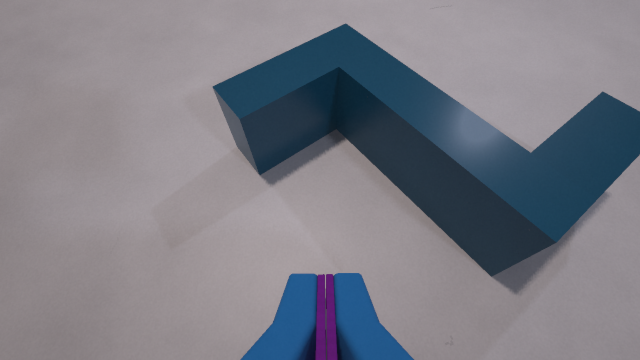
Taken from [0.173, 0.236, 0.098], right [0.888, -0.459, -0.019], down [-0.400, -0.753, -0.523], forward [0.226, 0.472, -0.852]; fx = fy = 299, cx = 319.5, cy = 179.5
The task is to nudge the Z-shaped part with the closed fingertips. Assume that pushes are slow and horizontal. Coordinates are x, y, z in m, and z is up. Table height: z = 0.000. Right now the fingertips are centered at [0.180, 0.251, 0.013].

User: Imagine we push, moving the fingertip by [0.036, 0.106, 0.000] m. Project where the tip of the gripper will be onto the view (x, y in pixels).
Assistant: [287, 42]

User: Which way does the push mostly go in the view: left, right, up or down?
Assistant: up

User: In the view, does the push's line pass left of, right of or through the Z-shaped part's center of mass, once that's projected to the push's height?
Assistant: Left of it

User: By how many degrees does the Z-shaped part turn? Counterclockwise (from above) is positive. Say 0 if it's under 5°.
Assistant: -36

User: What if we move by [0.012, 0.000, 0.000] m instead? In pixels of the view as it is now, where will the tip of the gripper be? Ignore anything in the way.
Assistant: [363, 271]

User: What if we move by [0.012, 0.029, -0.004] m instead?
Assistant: [315, 196]
